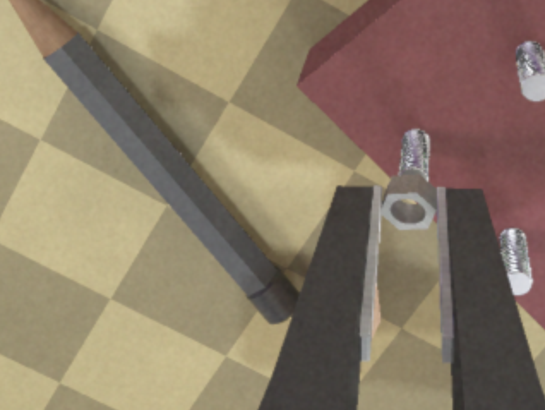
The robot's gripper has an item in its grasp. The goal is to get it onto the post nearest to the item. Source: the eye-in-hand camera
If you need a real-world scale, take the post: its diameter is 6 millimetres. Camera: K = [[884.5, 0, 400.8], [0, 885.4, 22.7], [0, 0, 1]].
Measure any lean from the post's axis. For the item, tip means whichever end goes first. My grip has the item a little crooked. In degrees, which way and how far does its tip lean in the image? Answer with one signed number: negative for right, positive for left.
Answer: -5°

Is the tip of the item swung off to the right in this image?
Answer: Yes.

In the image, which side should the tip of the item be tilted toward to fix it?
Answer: Left

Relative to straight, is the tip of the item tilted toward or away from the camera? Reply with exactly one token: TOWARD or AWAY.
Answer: TOWARD
